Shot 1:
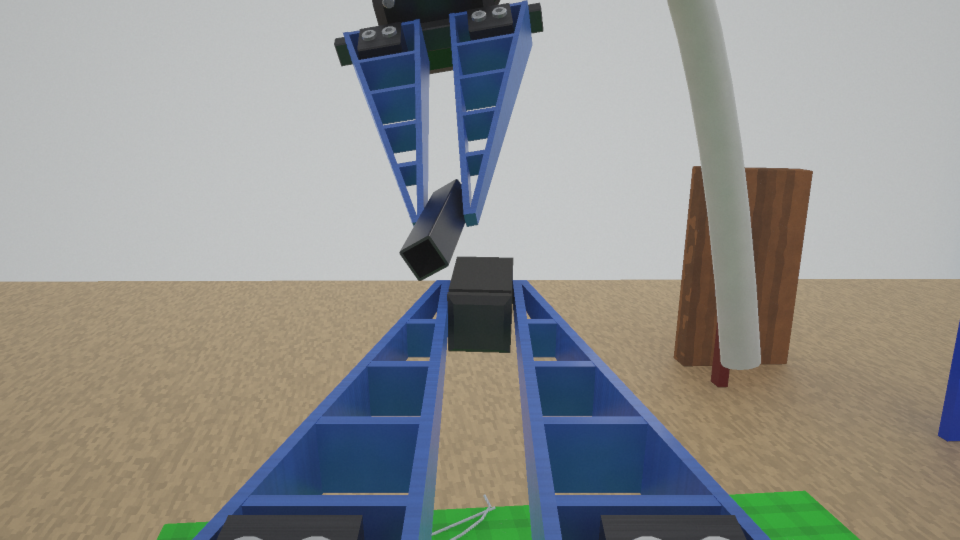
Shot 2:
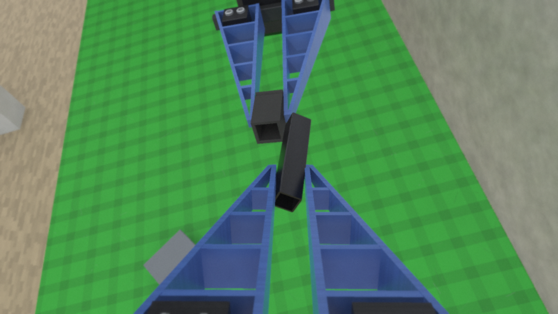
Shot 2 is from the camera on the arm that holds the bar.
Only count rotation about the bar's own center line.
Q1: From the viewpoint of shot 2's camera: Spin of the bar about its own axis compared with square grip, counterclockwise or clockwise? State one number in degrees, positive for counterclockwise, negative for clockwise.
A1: -23
